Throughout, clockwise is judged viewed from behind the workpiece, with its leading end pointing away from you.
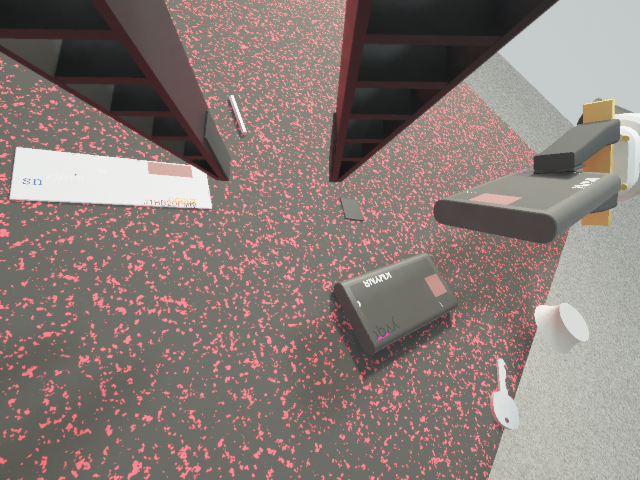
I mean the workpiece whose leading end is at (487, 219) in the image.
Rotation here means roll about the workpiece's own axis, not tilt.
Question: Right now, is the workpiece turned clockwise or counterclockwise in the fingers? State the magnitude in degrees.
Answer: 8° counterclockwise
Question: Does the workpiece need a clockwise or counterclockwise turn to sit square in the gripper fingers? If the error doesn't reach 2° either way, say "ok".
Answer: Clockwise
